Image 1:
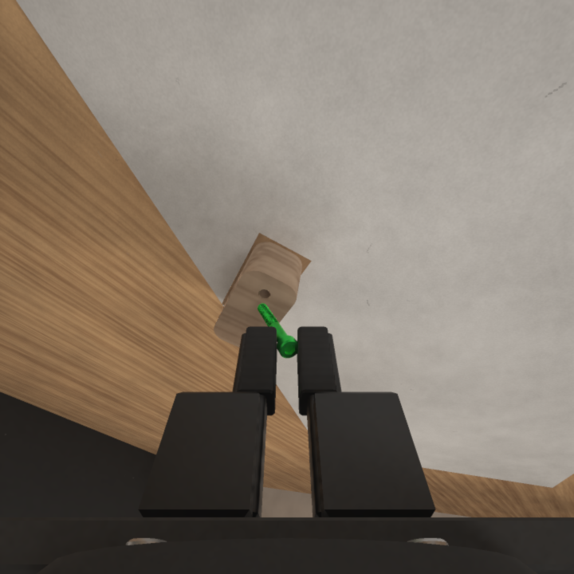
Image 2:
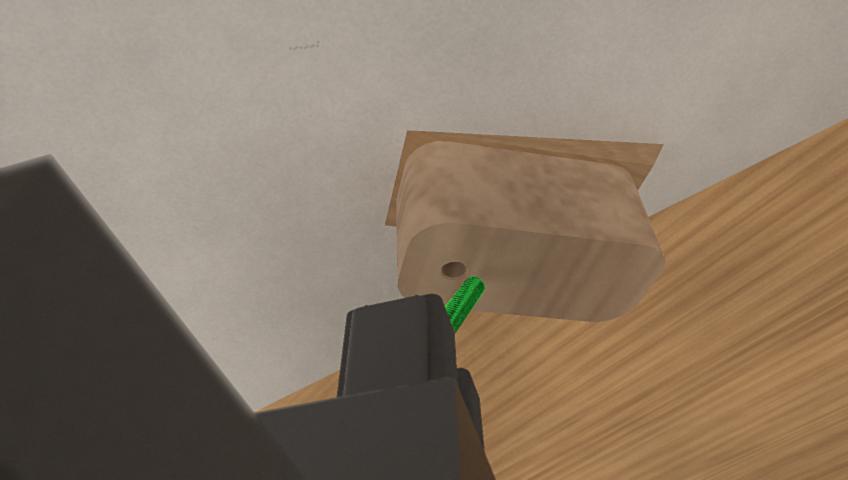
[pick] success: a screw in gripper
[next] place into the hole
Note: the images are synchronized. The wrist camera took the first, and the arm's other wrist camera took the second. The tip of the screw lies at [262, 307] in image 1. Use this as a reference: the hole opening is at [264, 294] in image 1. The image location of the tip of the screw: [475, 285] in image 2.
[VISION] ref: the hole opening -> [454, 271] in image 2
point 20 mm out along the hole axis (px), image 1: [252, 332]
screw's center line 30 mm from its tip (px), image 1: [286, 345]
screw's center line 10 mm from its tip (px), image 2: [454, 313]
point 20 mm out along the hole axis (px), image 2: [463, 366]
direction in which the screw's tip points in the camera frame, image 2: [0.41, -0.40, 0.82]
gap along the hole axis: 4.1 mm
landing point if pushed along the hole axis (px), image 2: [473, 267]
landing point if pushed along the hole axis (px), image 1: [264, 300]
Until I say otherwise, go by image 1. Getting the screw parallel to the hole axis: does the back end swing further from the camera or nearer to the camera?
further
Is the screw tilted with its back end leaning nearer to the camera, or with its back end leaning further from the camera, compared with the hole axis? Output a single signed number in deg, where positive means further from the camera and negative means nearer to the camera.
-27.9
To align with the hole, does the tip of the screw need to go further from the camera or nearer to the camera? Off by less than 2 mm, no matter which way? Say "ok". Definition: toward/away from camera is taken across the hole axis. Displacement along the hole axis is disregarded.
nearer
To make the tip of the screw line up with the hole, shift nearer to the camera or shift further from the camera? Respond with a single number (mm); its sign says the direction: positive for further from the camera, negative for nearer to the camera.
-3.4
